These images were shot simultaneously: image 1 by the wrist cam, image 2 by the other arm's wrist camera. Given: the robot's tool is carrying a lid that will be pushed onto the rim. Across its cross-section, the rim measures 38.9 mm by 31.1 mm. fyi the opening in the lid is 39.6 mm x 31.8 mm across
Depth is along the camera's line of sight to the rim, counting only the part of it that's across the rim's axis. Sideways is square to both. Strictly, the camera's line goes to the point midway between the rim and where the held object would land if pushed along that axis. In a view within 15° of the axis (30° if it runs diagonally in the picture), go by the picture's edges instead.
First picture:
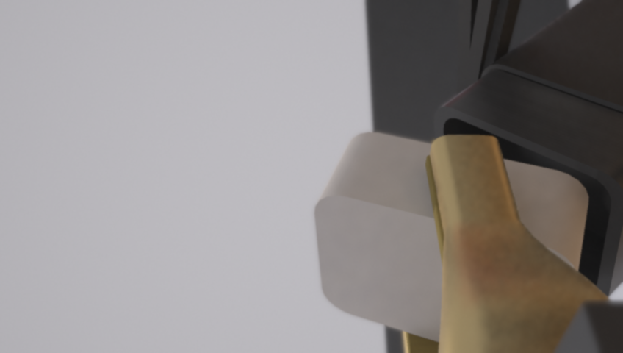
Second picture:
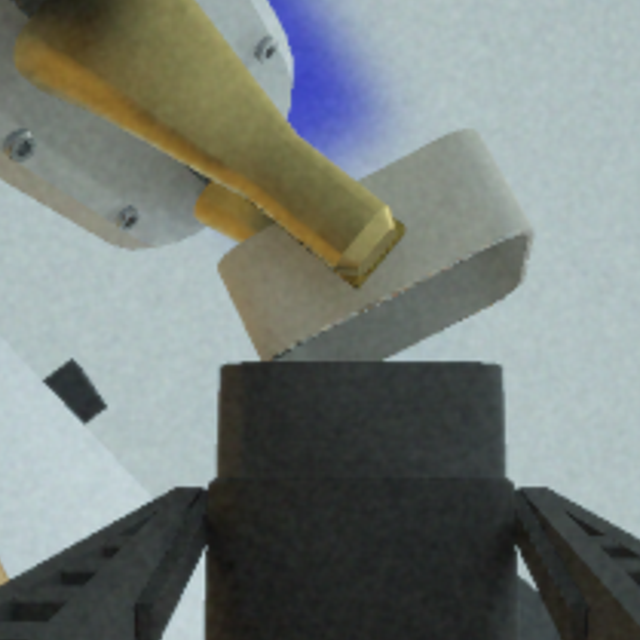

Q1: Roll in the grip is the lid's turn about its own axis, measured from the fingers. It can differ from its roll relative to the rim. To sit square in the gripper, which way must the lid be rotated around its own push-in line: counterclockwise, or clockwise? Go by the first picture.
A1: It must be rotated clockwise, by 4 degrees.
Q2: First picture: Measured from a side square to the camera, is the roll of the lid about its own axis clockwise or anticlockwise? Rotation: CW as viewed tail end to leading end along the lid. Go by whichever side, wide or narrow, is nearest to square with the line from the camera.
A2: anticlockwise
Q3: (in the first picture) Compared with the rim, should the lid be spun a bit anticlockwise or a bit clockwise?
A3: anticlockwise
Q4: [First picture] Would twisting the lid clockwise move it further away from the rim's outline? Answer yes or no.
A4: Yes
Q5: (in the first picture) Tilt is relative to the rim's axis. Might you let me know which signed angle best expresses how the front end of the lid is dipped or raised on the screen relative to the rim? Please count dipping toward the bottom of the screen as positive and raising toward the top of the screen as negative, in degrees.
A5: -23°
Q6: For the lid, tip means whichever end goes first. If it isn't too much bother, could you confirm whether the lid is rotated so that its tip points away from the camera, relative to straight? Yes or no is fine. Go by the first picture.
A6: Yes
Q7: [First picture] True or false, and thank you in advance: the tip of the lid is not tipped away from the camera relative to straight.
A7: False
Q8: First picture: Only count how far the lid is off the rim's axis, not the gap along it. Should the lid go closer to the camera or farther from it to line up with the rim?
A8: Closer
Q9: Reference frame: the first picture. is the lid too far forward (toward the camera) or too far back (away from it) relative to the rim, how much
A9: too far back, 4.1 mm
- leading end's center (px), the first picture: [455, 216]
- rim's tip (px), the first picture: [517, 203]
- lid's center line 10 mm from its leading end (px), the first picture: [441, 257]
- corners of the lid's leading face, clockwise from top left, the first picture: [346, 124], [597, 177], [554, 300], [351, 245]
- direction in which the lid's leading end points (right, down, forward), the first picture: [0.38, -0.68, 0.63]
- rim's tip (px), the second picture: [361, 382]
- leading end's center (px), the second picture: [406, 322]
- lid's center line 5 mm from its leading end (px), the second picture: [391, 294]
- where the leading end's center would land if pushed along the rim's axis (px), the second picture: [406, 383]
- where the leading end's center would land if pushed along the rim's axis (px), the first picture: [486, 190]
